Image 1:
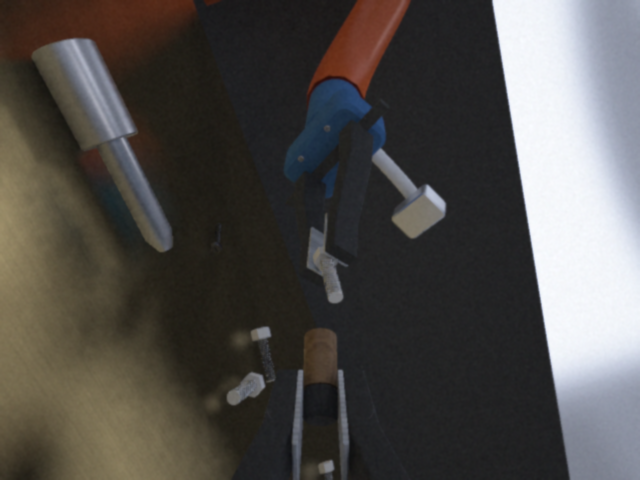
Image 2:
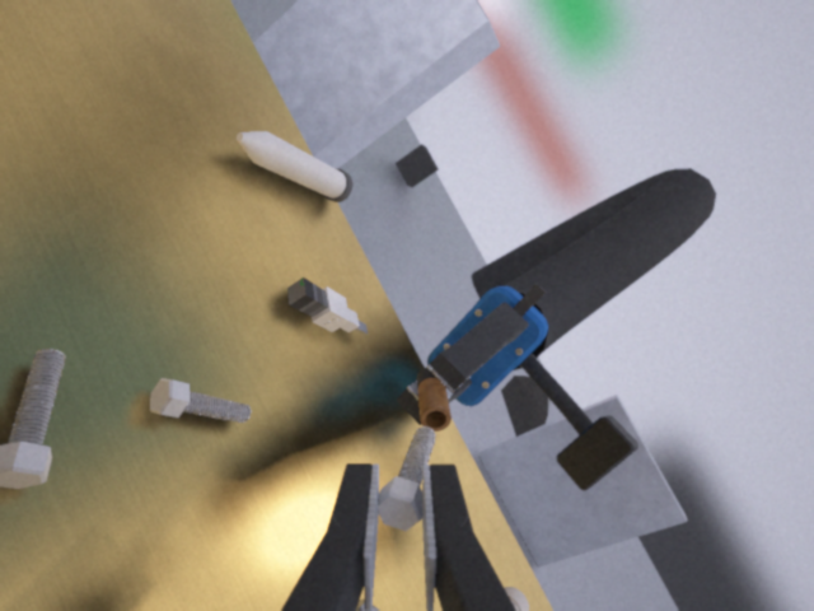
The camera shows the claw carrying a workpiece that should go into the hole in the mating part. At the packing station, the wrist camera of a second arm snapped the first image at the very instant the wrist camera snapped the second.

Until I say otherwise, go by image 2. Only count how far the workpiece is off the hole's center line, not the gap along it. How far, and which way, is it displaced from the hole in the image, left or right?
4.8 mm left
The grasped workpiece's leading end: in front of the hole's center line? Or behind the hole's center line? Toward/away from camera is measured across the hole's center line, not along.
in front
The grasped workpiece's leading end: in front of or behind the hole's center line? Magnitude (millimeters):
16.1 mm in front
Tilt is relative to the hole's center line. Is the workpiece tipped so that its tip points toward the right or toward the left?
Its tip points toward the right.
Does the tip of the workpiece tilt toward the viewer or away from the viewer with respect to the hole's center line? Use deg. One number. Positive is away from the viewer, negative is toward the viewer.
5
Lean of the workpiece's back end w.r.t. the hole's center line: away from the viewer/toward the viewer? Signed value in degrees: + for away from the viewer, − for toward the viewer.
-5
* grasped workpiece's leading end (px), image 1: (335, 297)
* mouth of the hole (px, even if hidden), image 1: (320, 335)
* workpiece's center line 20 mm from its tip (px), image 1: (329, 273)
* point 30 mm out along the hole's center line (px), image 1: (320, 279)
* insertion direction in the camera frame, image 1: [0.00, 0.73, -0.68]
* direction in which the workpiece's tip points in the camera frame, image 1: [0.13, 0.53, -0.83]
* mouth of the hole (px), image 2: (436, 419)
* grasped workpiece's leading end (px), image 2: (425, 435)
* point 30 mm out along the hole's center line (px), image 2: (442, 468)
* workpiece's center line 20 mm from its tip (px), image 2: (412, 471)
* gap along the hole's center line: 30.1 mm
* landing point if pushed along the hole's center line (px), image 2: (420, 389)
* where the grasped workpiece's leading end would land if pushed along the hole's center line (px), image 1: (337, 352)
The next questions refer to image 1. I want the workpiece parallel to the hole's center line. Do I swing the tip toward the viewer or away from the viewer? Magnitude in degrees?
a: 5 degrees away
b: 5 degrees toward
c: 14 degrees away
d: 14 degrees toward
c
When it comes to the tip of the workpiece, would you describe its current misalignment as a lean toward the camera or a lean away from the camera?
Toward
